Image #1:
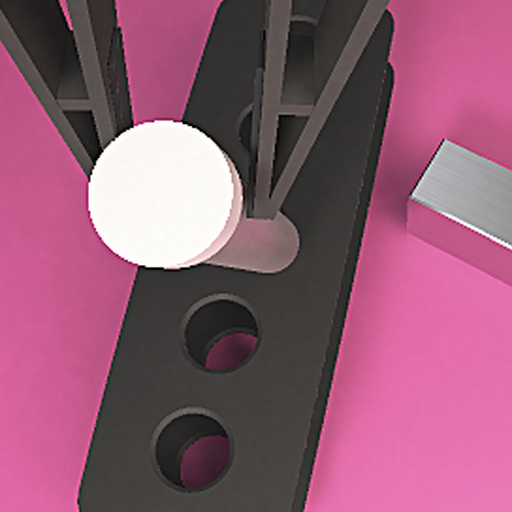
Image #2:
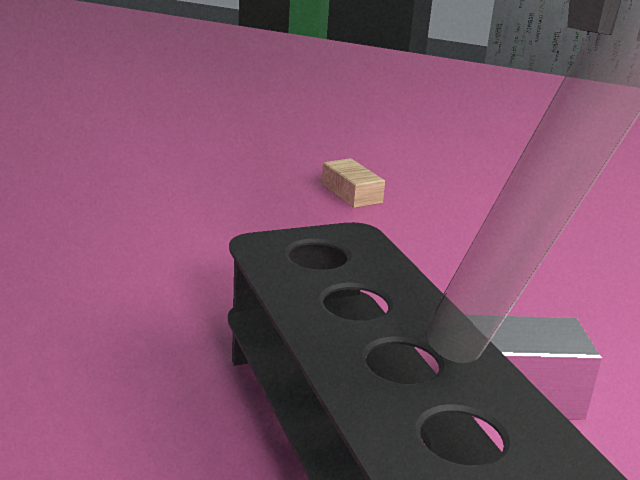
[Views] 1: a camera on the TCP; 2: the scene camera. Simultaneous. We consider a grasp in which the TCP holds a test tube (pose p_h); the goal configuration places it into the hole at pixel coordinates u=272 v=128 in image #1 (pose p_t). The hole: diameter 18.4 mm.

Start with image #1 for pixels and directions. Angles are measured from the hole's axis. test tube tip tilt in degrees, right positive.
5

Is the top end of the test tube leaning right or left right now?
Left

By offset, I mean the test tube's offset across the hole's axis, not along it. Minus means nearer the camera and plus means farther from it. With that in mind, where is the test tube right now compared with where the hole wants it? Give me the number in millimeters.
-37 mm

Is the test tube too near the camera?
Yes

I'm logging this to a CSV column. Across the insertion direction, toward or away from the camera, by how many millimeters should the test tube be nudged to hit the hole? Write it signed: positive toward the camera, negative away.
-37

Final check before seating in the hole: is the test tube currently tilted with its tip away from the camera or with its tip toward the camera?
It is tilted with its tip 21° away from the camera.
